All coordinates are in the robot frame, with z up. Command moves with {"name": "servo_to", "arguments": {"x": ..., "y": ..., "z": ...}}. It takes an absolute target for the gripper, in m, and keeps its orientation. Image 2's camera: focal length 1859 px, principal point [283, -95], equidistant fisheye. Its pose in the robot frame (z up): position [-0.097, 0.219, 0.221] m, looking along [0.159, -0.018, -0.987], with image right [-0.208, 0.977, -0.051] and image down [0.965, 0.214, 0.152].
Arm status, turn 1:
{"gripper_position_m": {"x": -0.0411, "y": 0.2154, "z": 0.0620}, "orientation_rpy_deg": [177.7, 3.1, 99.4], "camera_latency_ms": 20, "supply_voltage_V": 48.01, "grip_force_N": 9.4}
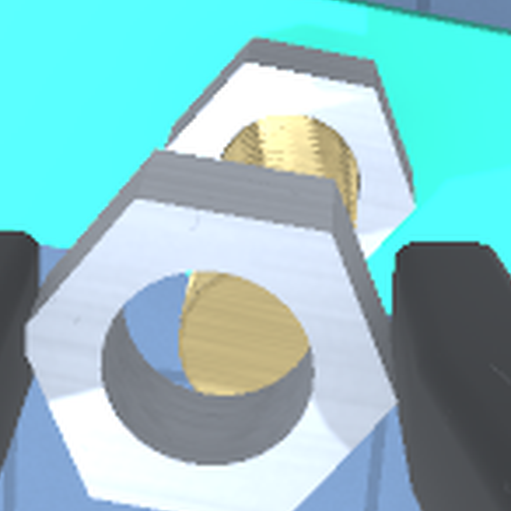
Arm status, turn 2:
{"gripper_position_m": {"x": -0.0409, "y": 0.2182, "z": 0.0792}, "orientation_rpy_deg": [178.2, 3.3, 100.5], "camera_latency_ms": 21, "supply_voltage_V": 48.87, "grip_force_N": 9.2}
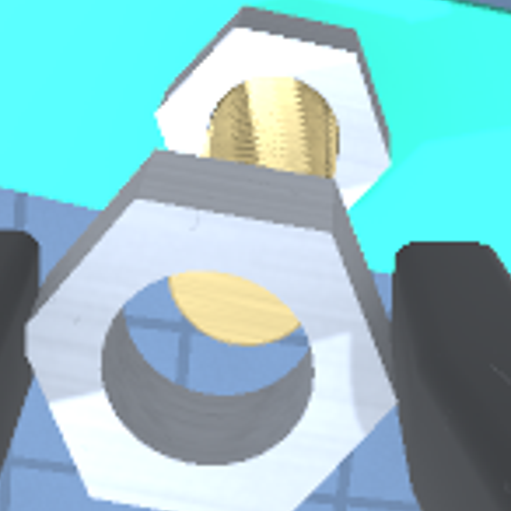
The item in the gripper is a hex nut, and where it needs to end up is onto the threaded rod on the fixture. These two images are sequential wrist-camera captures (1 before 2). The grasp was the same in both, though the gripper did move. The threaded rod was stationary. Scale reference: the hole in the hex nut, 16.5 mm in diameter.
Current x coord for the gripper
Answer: -0.0409
